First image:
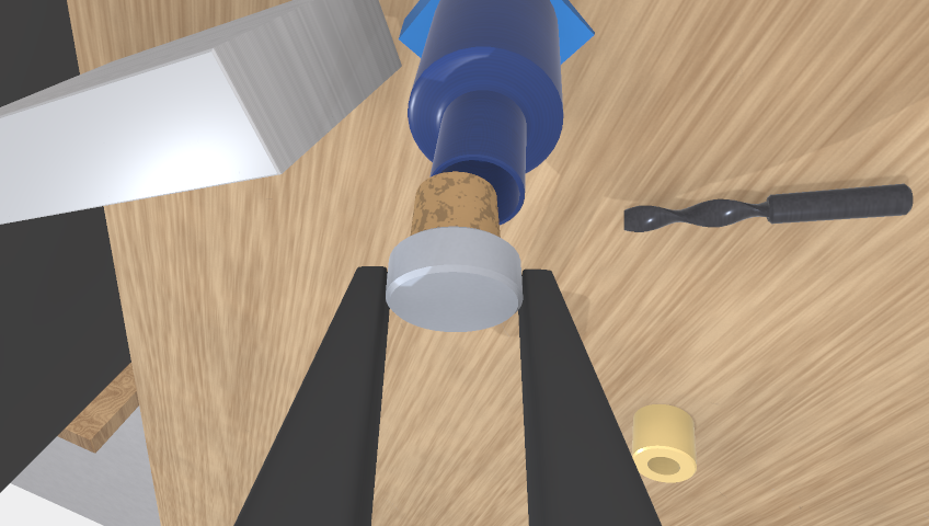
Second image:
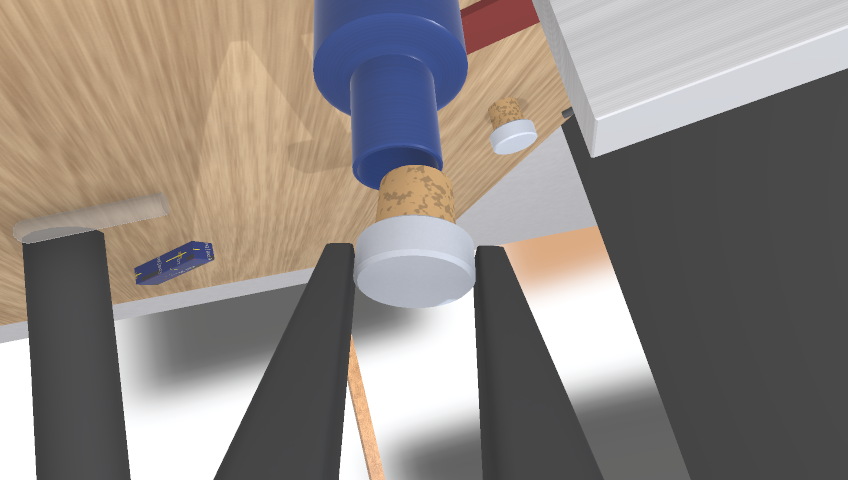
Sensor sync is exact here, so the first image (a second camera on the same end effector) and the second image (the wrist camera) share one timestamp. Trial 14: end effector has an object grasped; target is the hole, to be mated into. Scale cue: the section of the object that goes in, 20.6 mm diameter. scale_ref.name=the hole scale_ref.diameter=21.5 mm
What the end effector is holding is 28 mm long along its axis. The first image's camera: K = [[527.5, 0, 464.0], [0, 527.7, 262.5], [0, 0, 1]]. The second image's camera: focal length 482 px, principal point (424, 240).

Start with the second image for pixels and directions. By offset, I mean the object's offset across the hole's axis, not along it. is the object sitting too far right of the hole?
yes
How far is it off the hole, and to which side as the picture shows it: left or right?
4.4 mm to the right
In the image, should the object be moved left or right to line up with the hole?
Left
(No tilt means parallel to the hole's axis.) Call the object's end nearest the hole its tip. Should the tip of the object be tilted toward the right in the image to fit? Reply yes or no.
no
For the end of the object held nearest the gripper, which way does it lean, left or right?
left
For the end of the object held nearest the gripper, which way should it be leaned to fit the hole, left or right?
right
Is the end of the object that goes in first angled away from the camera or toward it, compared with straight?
away
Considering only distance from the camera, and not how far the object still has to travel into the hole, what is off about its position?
It is too far from the camera
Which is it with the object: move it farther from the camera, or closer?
Move it closer to the camera, 2.4 mm.
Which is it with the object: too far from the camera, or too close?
Too far from the camera, 2.4 mm.
